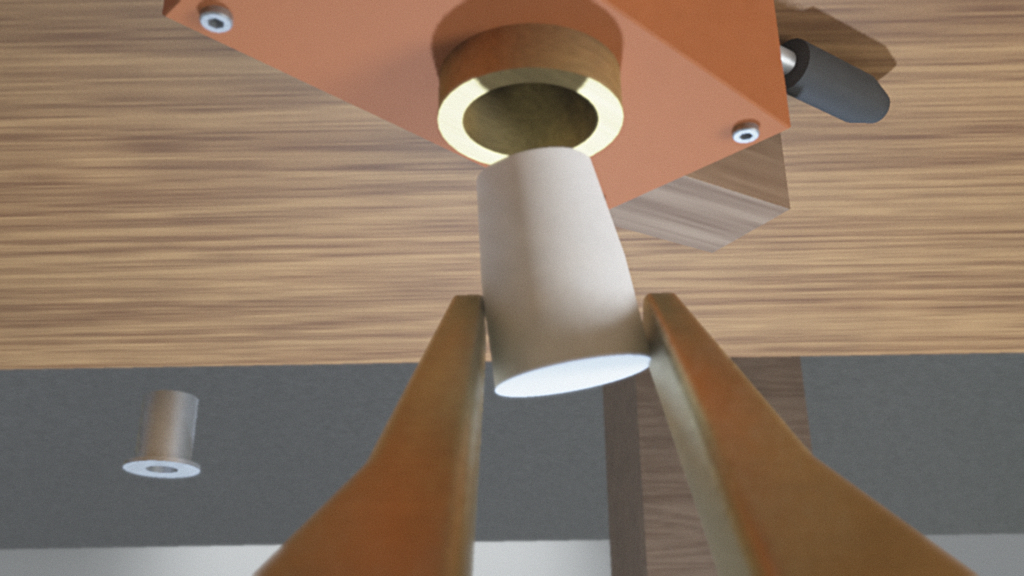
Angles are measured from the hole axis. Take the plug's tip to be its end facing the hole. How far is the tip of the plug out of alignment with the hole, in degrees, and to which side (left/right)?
9 degrees, left

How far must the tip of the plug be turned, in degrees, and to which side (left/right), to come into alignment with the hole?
9 degrees, right

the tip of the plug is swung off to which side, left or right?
left

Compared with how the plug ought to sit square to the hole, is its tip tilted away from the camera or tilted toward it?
Toward it

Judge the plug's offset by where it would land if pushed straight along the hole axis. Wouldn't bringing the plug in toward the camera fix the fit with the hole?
No

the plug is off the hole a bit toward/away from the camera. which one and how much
toward, 3.1 mm

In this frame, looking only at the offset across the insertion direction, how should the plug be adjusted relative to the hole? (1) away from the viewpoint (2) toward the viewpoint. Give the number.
1
